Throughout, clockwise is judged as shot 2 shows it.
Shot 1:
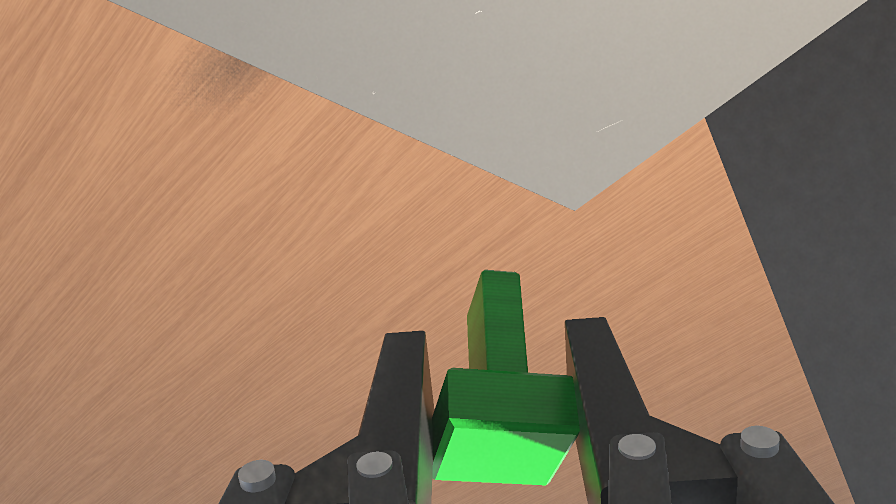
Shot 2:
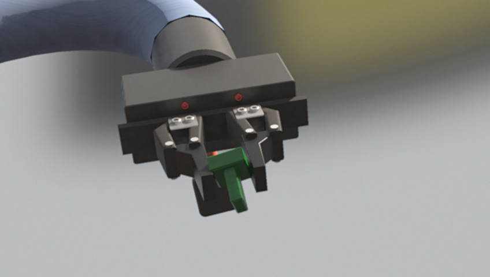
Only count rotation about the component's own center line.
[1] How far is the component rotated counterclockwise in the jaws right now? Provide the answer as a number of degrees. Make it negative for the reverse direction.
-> 14

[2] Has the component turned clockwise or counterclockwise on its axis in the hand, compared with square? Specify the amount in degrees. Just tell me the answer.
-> 14° counterclockwise

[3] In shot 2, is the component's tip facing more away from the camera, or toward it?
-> toward
